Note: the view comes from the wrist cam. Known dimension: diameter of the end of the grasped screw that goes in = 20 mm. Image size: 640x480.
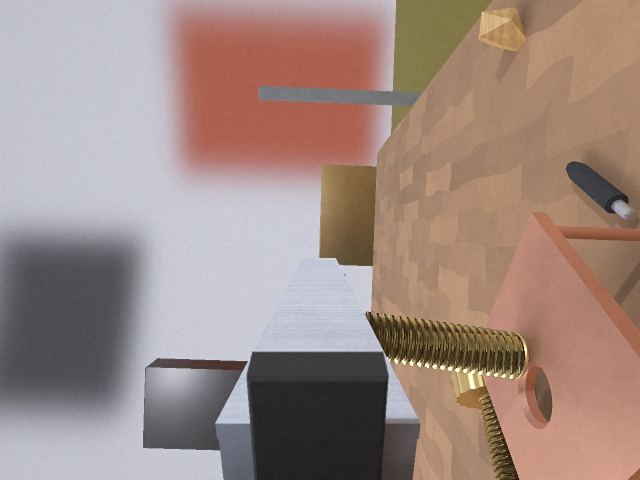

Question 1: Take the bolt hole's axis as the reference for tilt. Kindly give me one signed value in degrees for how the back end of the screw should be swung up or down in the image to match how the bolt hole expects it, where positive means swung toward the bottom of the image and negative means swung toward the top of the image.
+5.6°

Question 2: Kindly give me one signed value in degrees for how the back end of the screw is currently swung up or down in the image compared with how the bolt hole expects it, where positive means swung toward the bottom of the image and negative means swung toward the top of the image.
-5.6°

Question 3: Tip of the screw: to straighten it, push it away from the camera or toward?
Toward

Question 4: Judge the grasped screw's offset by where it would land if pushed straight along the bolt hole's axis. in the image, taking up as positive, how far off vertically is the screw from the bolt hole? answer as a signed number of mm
+14 mm

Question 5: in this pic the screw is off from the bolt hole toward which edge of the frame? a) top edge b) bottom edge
a

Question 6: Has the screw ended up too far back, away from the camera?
Yes

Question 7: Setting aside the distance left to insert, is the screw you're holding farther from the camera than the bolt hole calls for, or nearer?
Farther

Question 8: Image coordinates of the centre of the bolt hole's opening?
(533, 394)

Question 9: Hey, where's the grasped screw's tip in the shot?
(516, 355)

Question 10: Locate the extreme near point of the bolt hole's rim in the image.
(548, 395)

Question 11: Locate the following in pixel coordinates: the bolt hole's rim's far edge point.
(520, 392)

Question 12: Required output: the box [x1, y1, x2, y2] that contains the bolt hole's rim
[520, 365, 549, 423]

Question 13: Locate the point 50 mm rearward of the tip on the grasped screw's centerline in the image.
(399, 339)

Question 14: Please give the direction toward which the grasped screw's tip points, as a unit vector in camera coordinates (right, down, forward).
[0.99, 0.15, 0.05]

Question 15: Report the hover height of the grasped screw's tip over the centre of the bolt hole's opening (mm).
1 mm

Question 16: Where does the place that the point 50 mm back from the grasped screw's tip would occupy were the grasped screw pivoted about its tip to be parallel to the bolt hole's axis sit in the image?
(397, 352)

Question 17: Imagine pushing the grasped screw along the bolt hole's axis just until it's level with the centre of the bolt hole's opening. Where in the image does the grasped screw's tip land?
(519, 356)

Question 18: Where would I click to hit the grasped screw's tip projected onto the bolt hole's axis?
(530, 393)
